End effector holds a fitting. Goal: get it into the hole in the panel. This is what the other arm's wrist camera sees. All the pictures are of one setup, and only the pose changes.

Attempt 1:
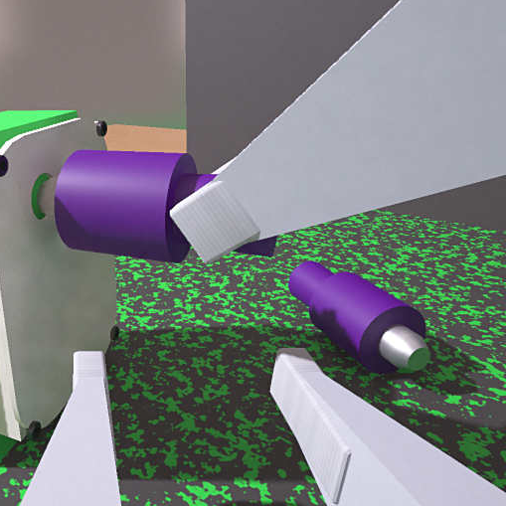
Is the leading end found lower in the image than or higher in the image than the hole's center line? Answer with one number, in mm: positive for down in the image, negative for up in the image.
0.0

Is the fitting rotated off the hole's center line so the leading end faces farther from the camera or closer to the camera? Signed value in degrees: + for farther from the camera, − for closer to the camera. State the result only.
0

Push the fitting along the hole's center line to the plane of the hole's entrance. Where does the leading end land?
(45, 196)

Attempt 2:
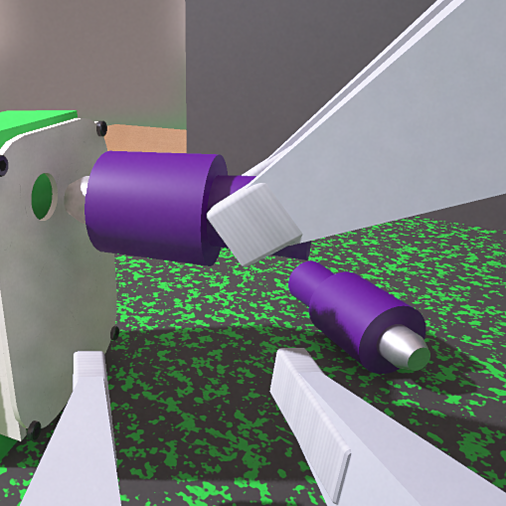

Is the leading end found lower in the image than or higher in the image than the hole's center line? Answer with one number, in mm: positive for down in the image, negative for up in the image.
-0.1

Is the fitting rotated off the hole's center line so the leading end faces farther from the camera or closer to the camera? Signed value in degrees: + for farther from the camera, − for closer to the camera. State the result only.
0

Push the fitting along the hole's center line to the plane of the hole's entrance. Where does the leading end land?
(48, 196)

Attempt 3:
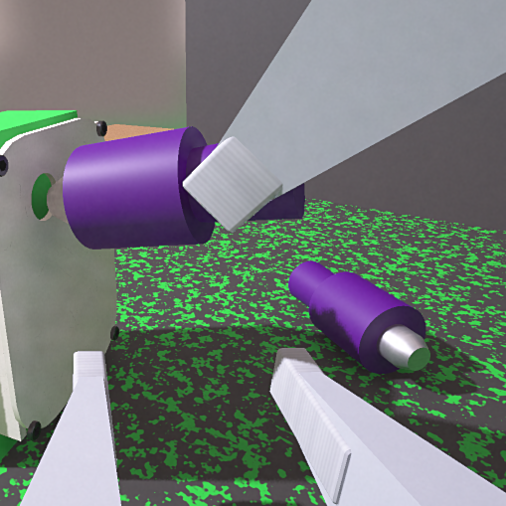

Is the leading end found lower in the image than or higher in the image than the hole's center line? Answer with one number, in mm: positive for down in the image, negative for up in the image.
1.0

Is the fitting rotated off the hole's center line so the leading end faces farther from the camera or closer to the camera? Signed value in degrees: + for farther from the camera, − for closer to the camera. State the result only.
4

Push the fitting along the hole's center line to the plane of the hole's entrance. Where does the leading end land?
(38, 199)

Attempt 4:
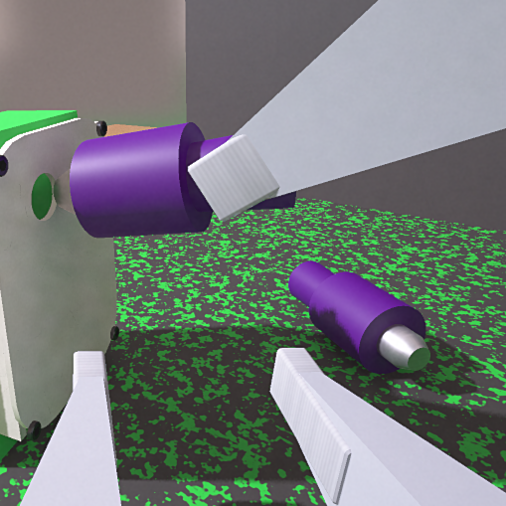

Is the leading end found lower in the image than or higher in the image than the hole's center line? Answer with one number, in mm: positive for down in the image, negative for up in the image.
-1.6

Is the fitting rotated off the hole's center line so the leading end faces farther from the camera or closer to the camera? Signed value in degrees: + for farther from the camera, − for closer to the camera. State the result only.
3

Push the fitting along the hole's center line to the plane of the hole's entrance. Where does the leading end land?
(53, 192)

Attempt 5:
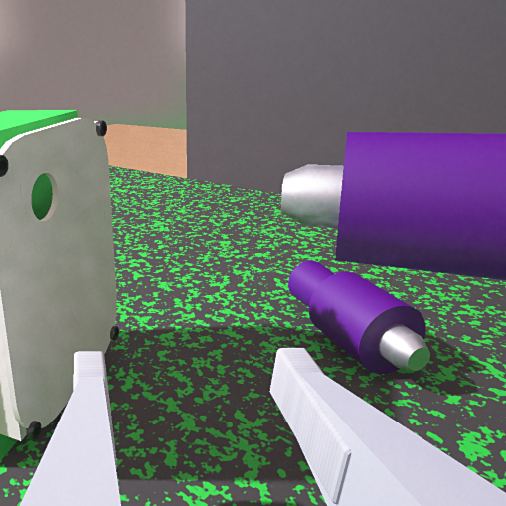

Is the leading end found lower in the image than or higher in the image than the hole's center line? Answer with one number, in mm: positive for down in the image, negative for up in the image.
-5.7

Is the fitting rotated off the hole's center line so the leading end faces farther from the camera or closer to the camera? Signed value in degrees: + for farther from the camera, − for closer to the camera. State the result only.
0

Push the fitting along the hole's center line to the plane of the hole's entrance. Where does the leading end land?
(43, 177)

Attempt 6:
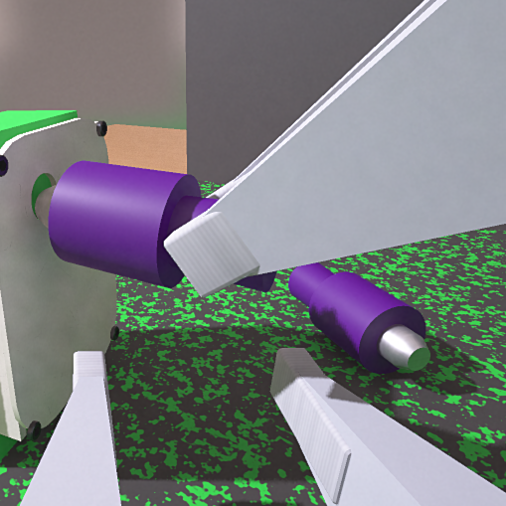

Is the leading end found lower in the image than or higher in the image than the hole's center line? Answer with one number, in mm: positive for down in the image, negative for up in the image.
2.4

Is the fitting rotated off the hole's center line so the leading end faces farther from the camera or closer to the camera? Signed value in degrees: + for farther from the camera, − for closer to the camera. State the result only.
4

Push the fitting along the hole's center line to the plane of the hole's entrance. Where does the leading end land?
(39, 204)

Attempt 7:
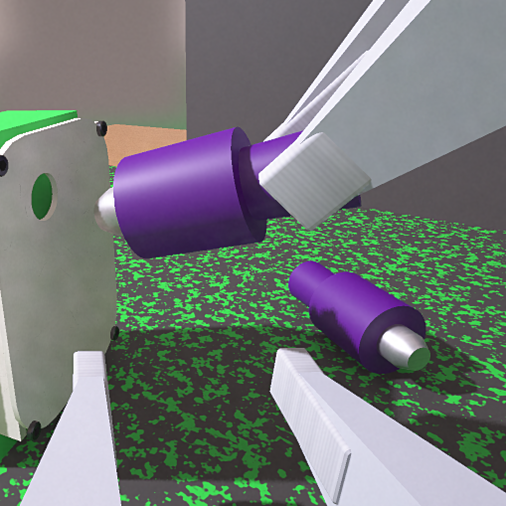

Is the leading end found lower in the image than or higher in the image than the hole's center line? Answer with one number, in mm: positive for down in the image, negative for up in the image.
3.7

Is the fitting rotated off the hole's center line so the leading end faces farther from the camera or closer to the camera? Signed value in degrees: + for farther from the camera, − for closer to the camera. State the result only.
5

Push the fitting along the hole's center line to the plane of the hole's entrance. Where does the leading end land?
(49, 209)
